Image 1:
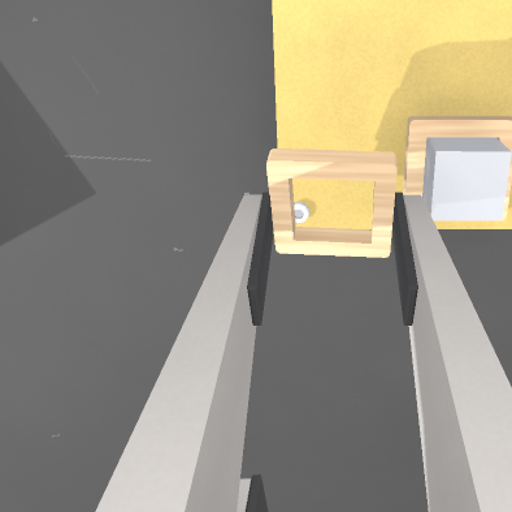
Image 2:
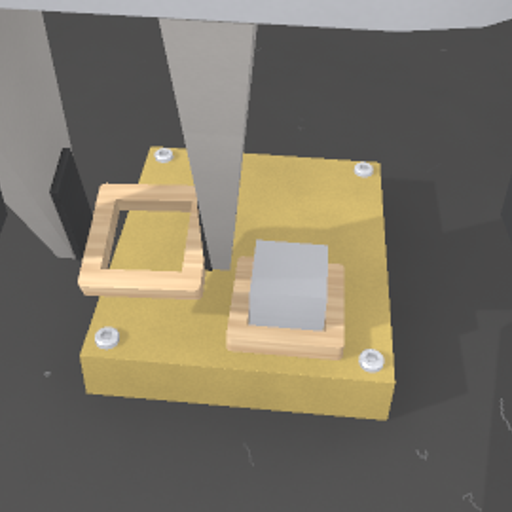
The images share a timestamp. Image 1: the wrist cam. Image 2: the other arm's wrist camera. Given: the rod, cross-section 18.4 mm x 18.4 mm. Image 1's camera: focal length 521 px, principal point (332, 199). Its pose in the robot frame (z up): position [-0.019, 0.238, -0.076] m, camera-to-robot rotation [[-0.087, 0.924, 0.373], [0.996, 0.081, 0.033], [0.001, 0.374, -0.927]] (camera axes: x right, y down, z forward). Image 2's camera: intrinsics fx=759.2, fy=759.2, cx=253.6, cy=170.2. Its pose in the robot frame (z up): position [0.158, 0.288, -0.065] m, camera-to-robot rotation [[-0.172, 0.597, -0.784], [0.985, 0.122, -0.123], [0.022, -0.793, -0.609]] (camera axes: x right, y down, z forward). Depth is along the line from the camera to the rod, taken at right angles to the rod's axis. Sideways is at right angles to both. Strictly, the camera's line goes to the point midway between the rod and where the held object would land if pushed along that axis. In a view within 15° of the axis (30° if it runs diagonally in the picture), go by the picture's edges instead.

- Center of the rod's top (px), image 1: (470, 186)
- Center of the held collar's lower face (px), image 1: (333, 198)
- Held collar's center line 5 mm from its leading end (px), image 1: (331, 212)
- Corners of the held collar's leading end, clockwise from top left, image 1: (269, 147), (397, 151), (389, 243), (279, 239)
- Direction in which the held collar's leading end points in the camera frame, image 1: [0.07, -0.64, 0.77]
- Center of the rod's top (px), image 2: (290, 267)
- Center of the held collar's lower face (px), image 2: (151, 244)
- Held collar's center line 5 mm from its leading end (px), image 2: (147, 234)
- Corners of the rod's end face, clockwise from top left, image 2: (256, 239), (328, 245), (327, 298), (249, 292)
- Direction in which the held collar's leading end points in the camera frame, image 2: [0.07, 0.58, 0.81]
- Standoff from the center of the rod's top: 5 mm
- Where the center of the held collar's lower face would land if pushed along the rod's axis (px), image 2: (152, 260)
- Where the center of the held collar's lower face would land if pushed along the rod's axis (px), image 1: (333, 190)

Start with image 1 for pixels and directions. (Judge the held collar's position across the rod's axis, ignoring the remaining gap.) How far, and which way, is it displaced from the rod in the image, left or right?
32 mm left

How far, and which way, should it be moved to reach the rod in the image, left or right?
32 mm right

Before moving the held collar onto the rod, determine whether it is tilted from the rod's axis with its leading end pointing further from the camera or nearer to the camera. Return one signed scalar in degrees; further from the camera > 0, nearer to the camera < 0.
-15

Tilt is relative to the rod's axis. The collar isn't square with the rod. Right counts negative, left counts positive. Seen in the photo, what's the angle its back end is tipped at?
10°
